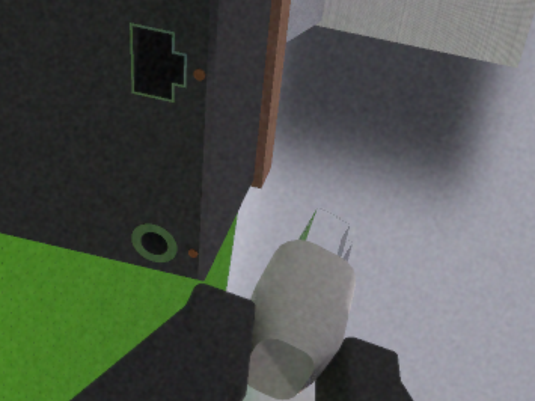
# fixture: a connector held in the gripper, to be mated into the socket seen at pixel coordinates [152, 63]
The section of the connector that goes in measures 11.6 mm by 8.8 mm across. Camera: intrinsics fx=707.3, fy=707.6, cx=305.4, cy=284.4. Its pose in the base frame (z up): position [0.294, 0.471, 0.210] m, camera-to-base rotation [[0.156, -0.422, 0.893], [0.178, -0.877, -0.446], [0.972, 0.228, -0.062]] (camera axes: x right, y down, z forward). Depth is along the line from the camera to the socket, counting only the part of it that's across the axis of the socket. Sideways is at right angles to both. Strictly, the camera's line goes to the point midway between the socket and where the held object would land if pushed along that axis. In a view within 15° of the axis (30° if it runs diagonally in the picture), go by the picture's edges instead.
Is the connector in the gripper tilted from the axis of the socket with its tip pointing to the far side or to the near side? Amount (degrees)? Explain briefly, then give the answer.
Tip at [320, 238]
30 mm back along its center line: [285, 344]
If it were straight, that would be at [284, 353]
The difference has a component of 8.4 px to the near side
At about 4.76 px/mm, that's 8.4 / 4.76 = 1.8 mm
Its tail end leans asin(1.8 / 30) = 3° that way, so its tip points to the far side
Answer: 3° to the far side
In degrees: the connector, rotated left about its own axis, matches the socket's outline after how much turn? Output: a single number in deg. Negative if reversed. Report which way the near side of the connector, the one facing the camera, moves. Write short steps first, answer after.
Across its tip, its midline runs from [298, 226] to [341, 249]
Matched to the socket, that would run from [296, 232] to [343, 243]
So it's rolled about 17° right
Answer: 17
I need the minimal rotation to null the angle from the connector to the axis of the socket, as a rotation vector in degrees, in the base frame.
[0, 0, 4]
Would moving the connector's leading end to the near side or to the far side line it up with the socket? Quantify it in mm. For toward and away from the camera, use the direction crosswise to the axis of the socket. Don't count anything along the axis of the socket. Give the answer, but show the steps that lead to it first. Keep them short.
Tip at [320, 238], socket at [152, 63]
Gap along the axis ≈ 7.9 mm
Pushed straight in, it lands at [327, 214]
Its miss has a component of 42.7 px to the far side
Scale that way ≈ 4.66 px/mm
Offset = 42.7 / 4.66 = 9.2 mm
Answer: 9.2 mm to the near side
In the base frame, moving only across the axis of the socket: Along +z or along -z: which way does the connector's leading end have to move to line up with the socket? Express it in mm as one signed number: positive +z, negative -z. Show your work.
Move right ≈ -40.4 mm, along [0.09, -0.34, 0.94]
Move to the far side ≈ -9.2 mm, along [0.24, -0.91, -0.35]
z: -40.4 × 0.94 + -9.2 × -0.35 = -34.8 mm
Answer: -34.8
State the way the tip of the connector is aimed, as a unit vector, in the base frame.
[0.98, 0.19, 0.00]
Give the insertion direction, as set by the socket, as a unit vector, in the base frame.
[0.97, 0.25, 0.00]
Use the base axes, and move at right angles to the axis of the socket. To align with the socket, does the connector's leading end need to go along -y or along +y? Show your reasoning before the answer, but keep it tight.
Move right ≈ -40.4 mm, along [0.09, -0.34, 0.94]
Move to the far side ≈ -9.2 mm, along [0.24, -0.91, -0.35]
y: -40.4 × -0.34 + -9.2 × -0.91 = 22.1 mm
Answer: +y
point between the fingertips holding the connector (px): [286, 343]
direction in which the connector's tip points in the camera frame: [0.19, -0.58, 0.79]
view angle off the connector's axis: 34°
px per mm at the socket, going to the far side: 5.1
